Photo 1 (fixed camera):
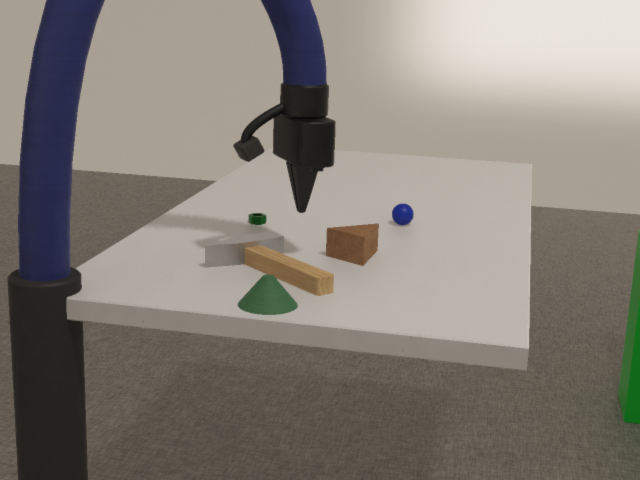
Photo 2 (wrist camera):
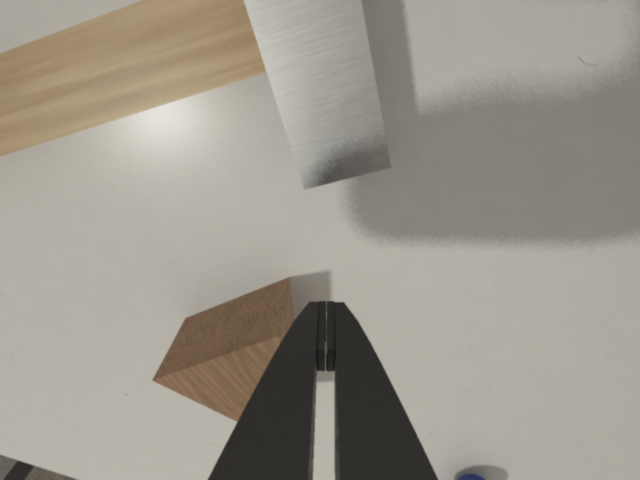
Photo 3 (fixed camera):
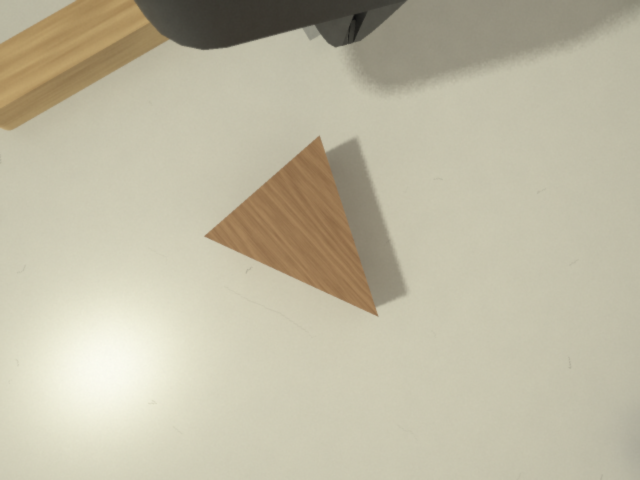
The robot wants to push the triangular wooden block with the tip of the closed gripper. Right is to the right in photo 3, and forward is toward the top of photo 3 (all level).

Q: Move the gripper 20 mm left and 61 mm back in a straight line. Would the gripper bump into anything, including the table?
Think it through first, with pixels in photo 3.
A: Path of the gripper's tip: [344, 35] to [296, 179]
Height above the table: 63 mm to 63 mm
Nothing is in the way.
Answer: No
